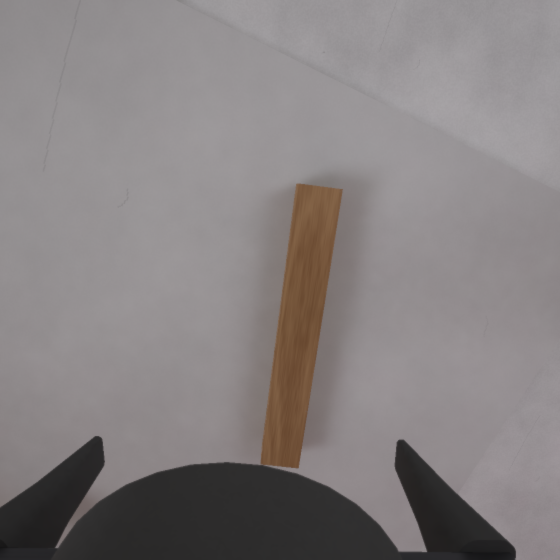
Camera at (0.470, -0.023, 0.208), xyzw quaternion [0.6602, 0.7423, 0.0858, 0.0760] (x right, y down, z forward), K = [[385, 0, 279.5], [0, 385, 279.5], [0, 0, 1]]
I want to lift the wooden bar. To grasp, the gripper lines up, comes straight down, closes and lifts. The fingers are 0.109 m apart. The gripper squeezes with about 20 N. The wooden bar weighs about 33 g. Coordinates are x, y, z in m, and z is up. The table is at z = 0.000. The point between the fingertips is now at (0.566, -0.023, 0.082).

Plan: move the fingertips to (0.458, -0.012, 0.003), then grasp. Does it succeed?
No
